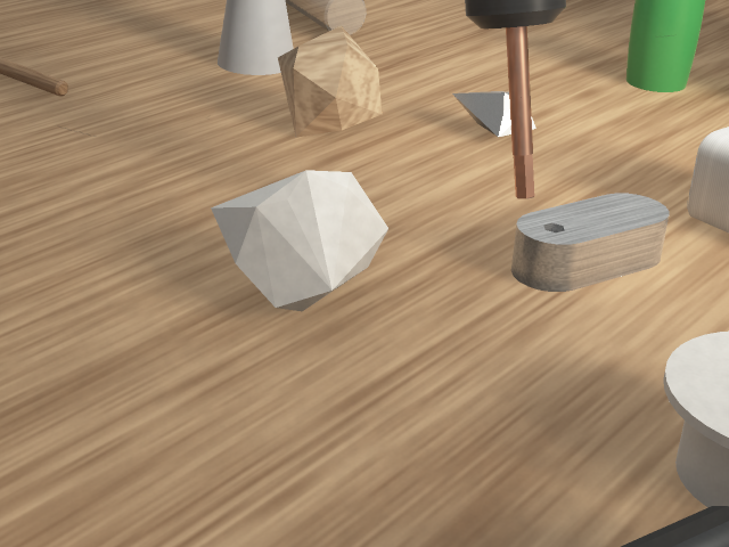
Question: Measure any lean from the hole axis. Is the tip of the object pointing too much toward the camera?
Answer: Yes
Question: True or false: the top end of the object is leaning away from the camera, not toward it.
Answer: True
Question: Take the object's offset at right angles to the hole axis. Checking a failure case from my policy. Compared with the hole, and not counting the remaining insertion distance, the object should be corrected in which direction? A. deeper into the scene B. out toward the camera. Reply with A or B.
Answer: A
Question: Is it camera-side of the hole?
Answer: Yes.
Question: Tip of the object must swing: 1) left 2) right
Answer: 1
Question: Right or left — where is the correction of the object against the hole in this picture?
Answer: Right
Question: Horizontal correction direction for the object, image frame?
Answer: right
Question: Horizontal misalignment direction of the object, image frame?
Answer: left
